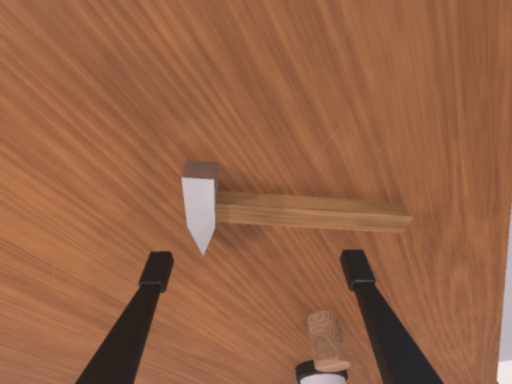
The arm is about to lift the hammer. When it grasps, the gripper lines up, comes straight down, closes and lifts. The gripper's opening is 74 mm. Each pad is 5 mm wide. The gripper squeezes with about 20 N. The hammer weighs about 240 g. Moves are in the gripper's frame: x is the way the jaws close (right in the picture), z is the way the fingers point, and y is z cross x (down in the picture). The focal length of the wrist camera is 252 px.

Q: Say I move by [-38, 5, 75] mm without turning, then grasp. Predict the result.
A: It's held firmly, and lifts cleanly.

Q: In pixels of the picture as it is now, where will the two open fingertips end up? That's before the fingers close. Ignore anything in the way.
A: [147, 170] and [254, 169]
